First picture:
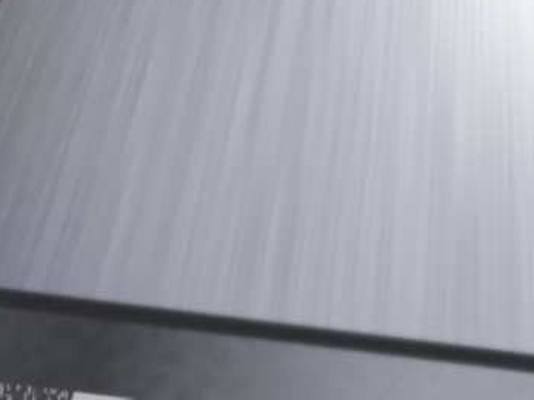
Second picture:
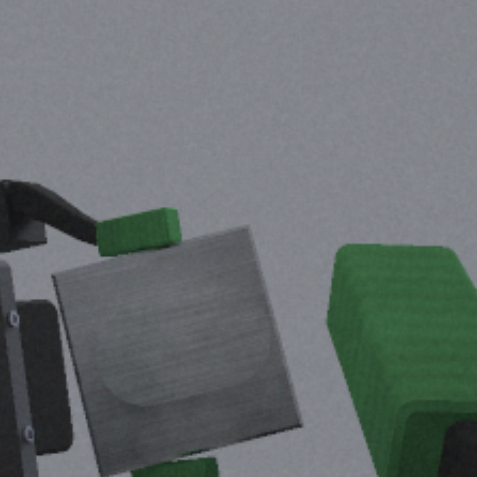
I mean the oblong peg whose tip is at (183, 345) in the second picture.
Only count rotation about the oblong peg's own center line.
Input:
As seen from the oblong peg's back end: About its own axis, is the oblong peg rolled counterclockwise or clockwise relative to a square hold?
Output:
Clockwise
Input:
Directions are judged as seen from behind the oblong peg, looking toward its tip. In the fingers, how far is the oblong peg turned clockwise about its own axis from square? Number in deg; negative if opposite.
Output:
5.7
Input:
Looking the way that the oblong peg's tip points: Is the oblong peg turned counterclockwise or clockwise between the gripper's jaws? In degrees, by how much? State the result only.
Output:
Clockwise, 5.7°
